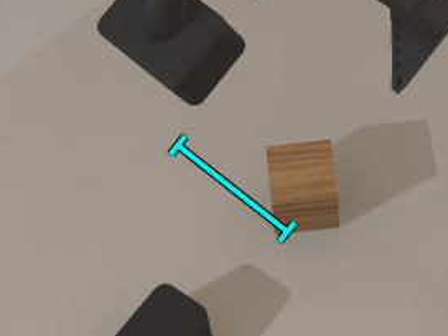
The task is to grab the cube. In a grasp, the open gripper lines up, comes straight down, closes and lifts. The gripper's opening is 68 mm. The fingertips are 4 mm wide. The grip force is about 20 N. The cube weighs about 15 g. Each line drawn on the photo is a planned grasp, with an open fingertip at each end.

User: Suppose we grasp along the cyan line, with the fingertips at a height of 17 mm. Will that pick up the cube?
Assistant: No.
